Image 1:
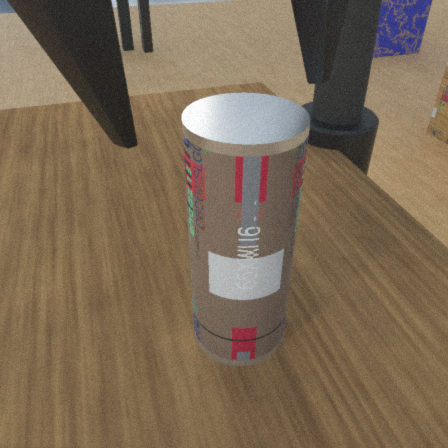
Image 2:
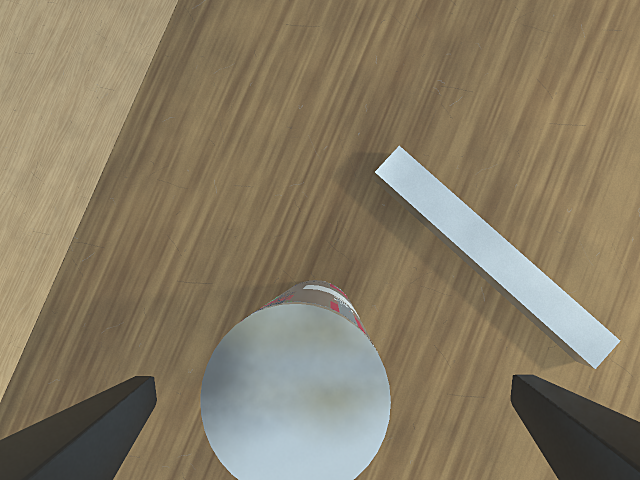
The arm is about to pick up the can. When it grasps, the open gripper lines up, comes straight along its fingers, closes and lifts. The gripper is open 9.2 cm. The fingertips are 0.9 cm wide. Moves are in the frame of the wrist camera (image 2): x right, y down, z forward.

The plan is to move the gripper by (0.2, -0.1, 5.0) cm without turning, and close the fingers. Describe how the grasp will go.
It's held firmly, and lifts cleanly.

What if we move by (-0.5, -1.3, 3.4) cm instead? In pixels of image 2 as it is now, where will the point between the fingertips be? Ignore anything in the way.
(313, 312)

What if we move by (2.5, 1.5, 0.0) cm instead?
(426, 447)
